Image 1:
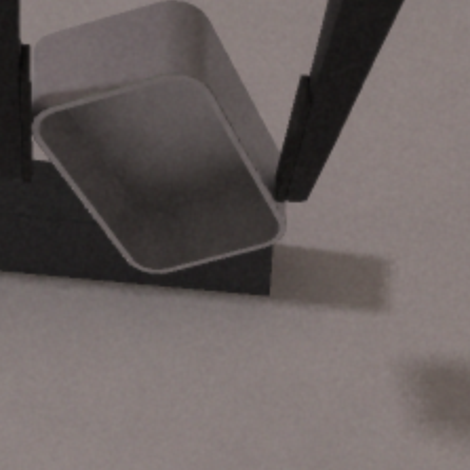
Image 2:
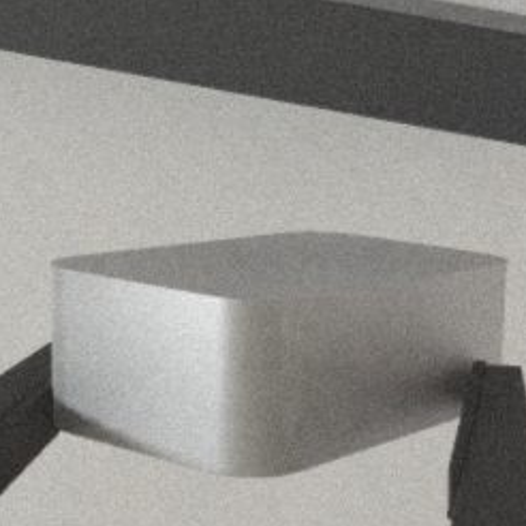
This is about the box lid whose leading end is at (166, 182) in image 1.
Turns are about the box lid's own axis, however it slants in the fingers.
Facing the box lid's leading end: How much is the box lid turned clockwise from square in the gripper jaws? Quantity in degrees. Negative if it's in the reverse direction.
-29.0

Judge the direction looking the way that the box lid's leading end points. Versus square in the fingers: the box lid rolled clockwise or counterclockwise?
clockwise
